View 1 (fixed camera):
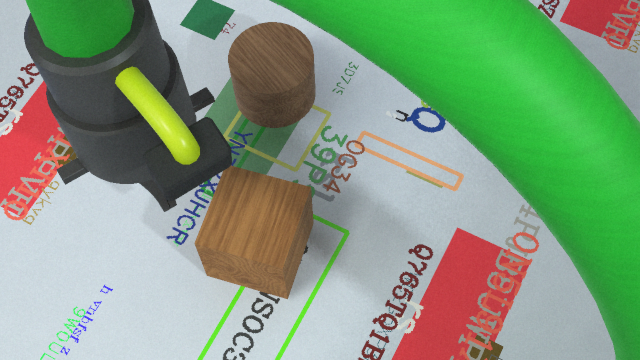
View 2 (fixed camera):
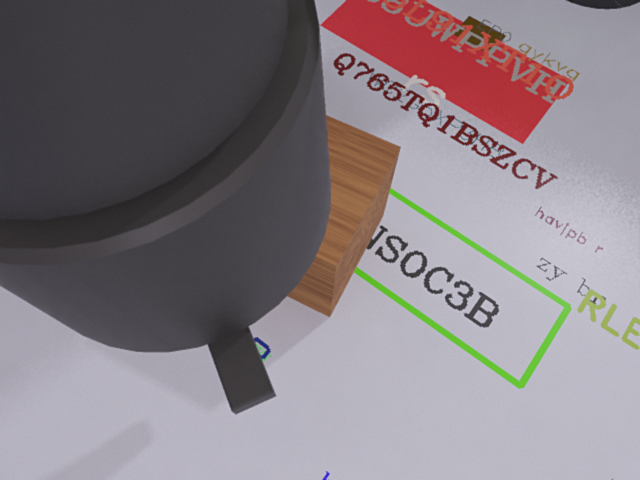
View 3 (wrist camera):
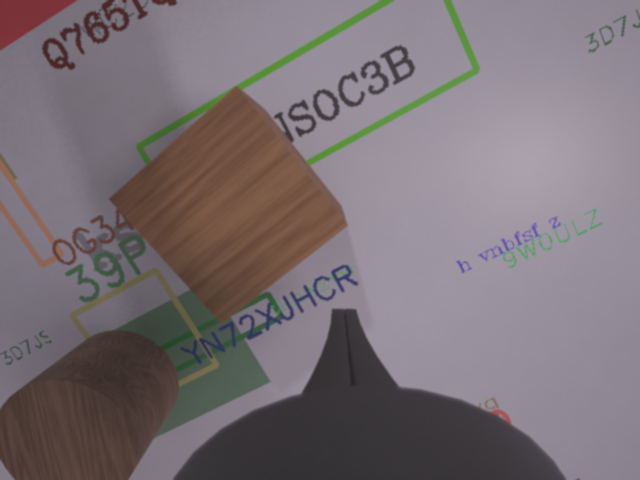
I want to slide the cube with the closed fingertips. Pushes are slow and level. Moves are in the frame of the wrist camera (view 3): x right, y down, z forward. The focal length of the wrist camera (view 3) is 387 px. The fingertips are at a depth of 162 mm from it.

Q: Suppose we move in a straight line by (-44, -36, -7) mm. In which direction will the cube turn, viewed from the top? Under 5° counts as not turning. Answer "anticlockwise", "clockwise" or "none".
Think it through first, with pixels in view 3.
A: The push goes from (343, 313) to (235, 228).
In view 3, it goes mostly left.
The center of mass is at (245, 202). Projected to the push's height, it's at (235, 208).
The push's line passes below the center of mass.
Pushing left, below the center of mass, turns it clockwise.
Answer: clockwise

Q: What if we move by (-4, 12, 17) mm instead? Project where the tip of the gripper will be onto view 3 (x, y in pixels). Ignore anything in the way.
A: (332, 331)

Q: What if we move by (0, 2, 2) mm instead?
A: (343, 316)

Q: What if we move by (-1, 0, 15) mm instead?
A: (338, 307)
